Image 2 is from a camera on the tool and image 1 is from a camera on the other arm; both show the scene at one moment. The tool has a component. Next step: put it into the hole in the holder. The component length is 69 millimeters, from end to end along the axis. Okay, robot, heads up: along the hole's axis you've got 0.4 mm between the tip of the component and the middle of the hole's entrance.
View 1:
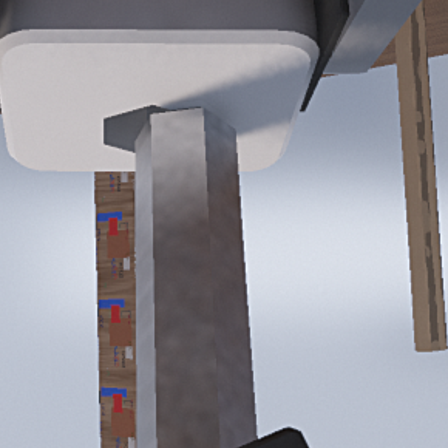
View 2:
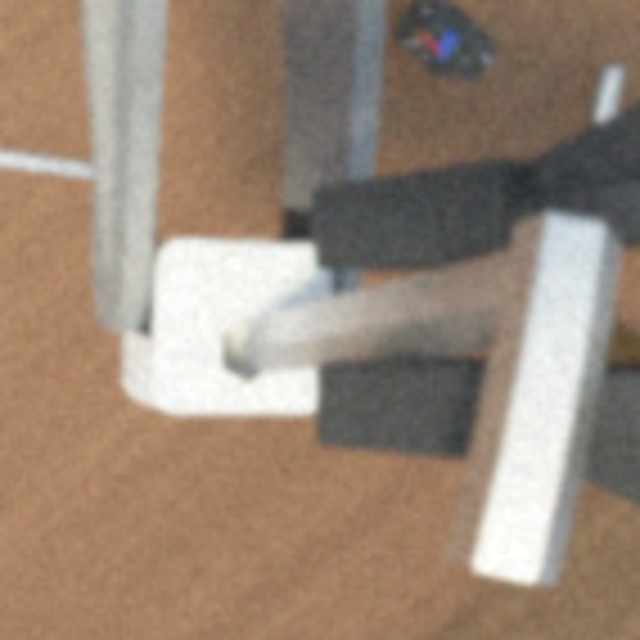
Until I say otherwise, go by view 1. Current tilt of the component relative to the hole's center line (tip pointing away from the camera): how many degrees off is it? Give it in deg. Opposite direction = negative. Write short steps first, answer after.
Tip at (184, 130)
20 mm back along its center line: (192, 344)
If it were straight, that would be at (193, 352)
The difference has a component of 6.6 px nearer to the camera
At about 3.81 px/mm, that's 6.6 / 3.81 = 1.7 mm
Its rear end leans asin(1.7 / 20) = 5° that way, so its tip points further from the camera
=> 5

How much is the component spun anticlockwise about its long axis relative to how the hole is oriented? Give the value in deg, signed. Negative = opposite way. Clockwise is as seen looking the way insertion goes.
-16

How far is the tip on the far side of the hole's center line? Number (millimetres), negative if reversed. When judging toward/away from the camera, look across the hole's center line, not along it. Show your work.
View 1: tip at (184, 130), hole at (150, 131)
View 2: tip at (270, 342), hole at (248, 349)
Let g be the gap along the axis, d the offset away from view 1's camera, and s the offset to the right in view 1
s ≈ 3.1 mm
In view 1 it looks 0.0 mm out along the axis: 0.87 g + 0.48 d - 0.01 s = 0.0
In view 2 it looks -1.2 mm across the axis (down is positive): 0.99 d - 0.15 s = -1.2
Solving: g = 0.4 mm, d = -0.7 mm
=> -0.7
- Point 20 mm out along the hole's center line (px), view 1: (155, 350)
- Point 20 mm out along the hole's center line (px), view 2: (308, 354)
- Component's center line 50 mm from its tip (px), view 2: (467, 306)
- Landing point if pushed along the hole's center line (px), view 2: (269, 342)
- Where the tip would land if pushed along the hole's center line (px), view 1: (184, 126)

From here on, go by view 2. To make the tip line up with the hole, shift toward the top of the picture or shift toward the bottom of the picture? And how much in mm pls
Down, 1.1 mm

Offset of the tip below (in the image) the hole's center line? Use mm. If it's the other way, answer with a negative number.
-1.1

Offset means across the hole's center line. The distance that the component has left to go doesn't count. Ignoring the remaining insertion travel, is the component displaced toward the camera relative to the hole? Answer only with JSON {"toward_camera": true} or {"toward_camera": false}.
{"toward_camera": false}

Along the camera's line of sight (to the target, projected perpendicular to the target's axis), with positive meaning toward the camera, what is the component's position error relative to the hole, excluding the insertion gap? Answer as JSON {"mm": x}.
{"mm": -2.9}
